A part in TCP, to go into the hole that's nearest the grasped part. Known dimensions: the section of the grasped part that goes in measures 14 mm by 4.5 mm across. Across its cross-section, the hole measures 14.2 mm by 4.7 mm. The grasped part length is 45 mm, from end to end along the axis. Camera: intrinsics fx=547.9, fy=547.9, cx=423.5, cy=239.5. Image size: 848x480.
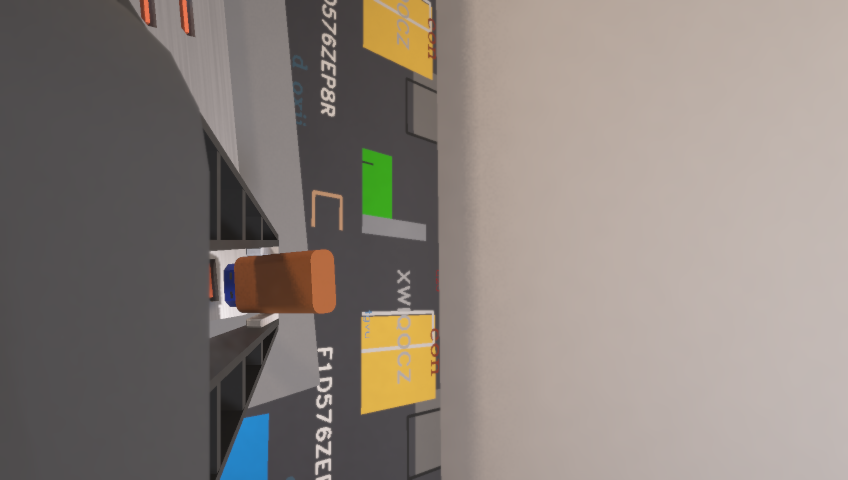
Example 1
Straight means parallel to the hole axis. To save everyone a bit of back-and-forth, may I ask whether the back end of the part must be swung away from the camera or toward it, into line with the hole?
Toward
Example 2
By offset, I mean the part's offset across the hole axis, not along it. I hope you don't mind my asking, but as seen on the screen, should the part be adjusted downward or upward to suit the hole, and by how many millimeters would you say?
Upward, 1.9 mm
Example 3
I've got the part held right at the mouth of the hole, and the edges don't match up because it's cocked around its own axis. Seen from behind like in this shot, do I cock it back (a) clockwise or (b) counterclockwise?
b
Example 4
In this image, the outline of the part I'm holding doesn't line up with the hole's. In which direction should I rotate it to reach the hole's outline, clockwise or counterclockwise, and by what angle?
Counterclockwise, 3°.
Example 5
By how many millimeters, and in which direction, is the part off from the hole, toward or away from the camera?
3.0 mm away from the camera
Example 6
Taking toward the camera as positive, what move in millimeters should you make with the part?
3.0 mm
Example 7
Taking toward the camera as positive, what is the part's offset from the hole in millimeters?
-3.0 mm
